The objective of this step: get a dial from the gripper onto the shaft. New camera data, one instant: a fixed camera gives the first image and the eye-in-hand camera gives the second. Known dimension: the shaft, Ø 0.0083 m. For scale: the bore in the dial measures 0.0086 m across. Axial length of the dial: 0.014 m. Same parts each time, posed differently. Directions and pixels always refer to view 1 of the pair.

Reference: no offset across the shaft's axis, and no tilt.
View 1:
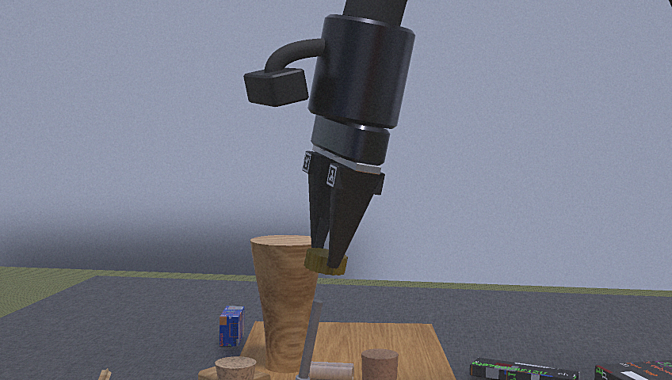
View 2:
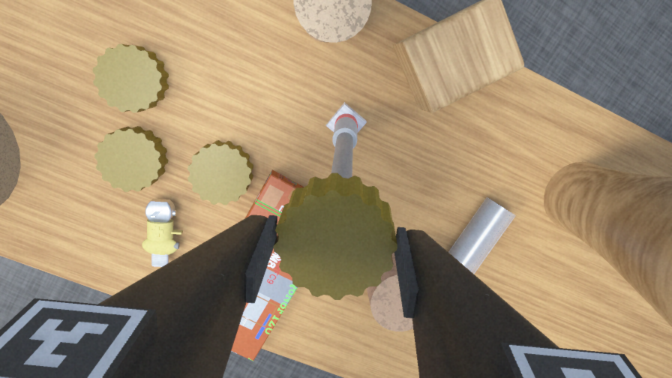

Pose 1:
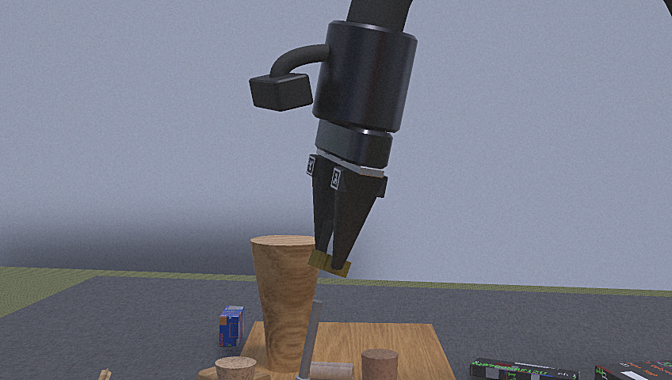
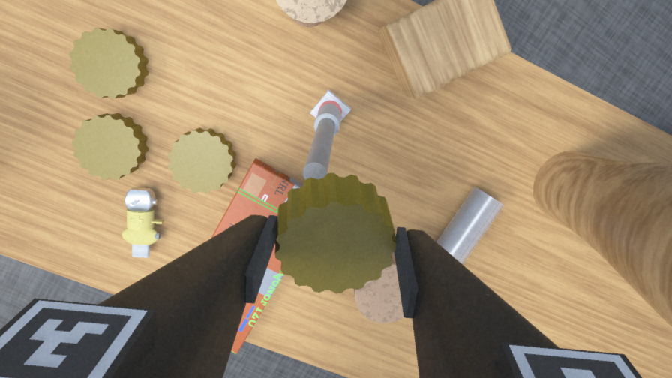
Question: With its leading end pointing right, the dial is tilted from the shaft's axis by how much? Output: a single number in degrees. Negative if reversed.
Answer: -9

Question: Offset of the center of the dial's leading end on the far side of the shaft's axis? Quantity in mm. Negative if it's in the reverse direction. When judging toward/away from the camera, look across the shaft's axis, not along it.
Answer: +9

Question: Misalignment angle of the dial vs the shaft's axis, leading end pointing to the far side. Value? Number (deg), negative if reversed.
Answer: -12

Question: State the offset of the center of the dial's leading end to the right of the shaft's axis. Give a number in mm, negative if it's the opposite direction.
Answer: +2

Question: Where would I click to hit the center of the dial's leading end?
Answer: (326,271)
